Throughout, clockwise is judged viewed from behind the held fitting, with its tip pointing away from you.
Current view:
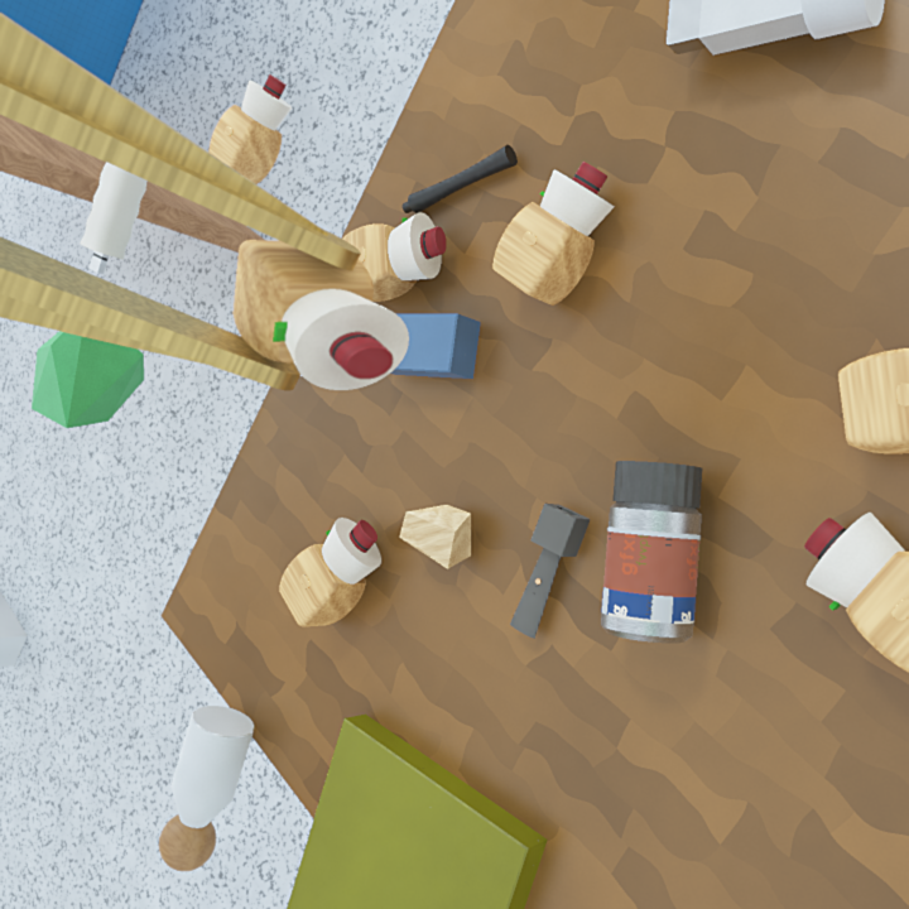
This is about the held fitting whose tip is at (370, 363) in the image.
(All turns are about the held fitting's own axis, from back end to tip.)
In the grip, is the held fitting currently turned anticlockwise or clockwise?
clockwise
